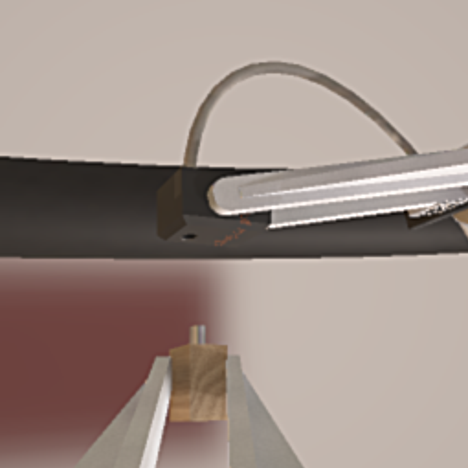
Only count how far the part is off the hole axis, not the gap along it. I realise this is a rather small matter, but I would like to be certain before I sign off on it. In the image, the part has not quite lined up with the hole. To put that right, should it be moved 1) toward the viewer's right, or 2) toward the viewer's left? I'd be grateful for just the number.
2

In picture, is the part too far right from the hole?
Yes

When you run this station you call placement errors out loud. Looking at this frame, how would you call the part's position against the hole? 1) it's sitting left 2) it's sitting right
2
